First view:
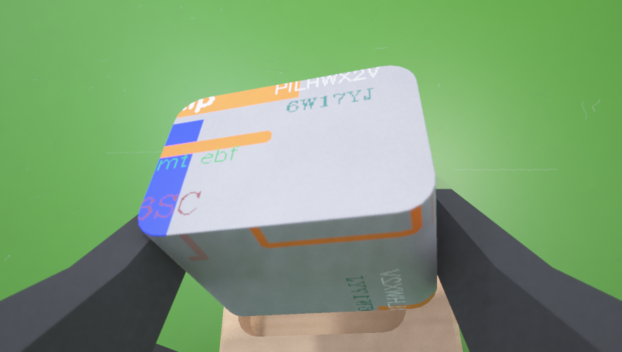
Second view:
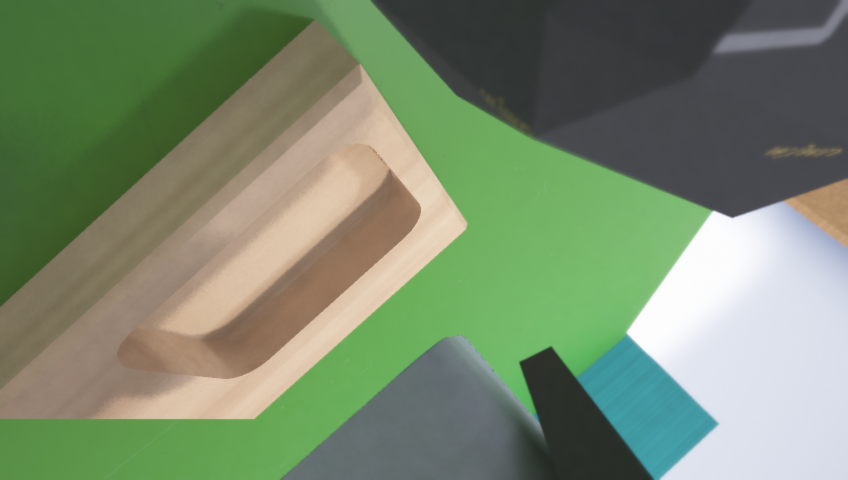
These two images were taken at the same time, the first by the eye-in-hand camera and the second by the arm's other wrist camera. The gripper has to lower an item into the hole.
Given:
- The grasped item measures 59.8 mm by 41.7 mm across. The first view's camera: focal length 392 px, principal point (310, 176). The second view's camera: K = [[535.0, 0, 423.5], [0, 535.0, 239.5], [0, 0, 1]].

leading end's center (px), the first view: (325, 243)
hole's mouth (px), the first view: (317, 272)
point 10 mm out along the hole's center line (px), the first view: (310, 265)
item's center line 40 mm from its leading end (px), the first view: (285, 153)
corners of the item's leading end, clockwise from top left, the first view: (242, 197), (420, 177), (441, 307), (219, 317)
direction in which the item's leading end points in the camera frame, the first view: [0.25, 0.63, 0.74]
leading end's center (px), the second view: (335, 442)
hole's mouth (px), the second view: (290, 277)
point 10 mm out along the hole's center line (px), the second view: (314, 312)
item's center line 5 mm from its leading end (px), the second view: (351, 464)
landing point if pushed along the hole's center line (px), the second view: (252, 310)
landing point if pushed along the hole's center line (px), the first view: (345, 271)
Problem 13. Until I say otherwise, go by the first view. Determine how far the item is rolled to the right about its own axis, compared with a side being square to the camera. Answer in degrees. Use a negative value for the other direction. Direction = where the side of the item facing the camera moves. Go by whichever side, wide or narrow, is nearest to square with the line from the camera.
-22
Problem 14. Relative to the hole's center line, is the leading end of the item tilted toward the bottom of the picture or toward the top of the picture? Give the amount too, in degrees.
down, 12°
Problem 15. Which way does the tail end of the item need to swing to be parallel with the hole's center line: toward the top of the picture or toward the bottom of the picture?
down
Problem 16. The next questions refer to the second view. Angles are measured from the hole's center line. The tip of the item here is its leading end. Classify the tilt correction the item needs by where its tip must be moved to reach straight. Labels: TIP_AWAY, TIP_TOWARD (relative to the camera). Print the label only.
TIP_AWAY
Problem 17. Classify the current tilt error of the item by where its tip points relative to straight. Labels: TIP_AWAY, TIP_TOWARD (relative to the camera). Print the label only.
TIP_TOWARD
